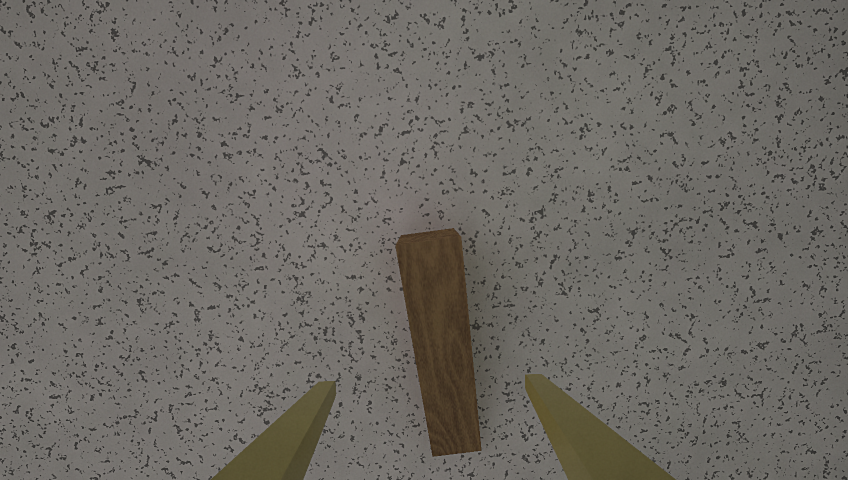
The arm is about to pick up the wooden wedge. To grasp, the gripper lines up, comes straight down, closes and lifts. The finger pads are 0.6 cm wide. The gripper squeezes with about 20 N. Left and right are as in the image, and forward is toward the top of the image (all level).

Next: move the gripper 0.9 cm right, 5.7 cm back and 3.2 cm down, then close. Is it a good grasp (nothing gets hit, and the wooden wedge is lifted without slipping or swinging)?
No

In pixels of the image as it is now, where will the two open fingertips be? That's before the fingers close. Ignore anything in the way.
[379, 468] and [520, 463]
